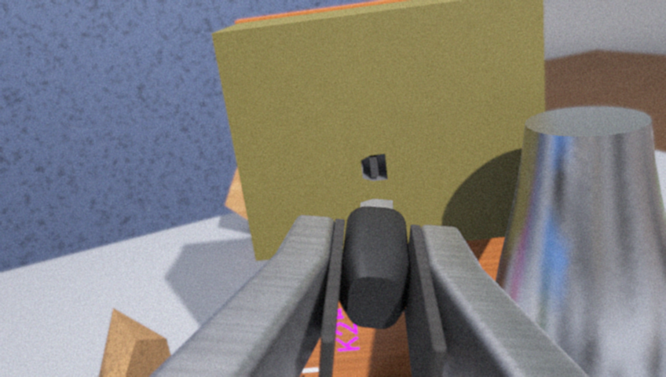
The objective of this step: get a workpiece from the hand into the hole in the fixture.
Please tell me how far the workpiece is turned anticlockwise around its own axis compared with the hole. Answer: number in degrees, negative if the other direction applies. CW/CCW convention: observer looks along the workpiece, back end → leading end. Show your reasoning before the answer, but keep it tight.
Across its leading end, its midline runs from x=359, y=213 to x=390, y=215
Matched to the hole, that would run from x=359, y=215 to x=390, y=213
So it's rolled about 11° clockwise
=> -11

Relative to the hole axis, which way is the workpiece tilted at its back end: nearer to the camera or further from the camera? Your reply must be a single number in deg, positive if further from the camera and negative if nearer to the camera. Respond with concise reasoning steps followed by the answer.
If it were straight, the workpiece would be seen about 23° from end-on
It's seen about 23° from end-on
Its back end leans 23 - 23 = 0°
=> 0

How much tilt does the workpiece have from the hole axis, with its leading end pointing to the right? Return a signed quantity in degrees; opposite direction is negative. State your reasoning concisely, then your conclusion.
Leading end at x=375, y=214
30 mm back along its center line: x=374, y=278
If it were straight, that would be at x=377, y=276
The difference has a component of 3.5 px to the left
At about 5.36 px/mm, that's 3.5 / 5.36 = 0.7 mm
Its back end leans asin(0.7 / 30) = 1° that way, so its leading end points to the right
=> 1

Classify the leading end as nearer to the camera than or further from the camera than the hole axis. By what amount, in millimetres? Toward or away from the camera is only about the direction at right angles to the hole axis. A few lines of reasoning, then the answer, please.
Leading end at x=375, y=214, hole at x=374, y=168
Gap along the axis ≈ 42.9 mm
Pushed straight in, it lands at x=373, y=160
Its miss has a component of 7.9 px nearer to the camera
Scale that way ≈ 3.13 px/mm
Offset = 7.9 / 3.13 = 2.5 mm
=> 2.5 mm nearer

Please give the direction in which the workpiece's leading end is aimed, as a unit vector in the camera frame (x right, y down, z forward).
[0.07, -0.35, 0.93]
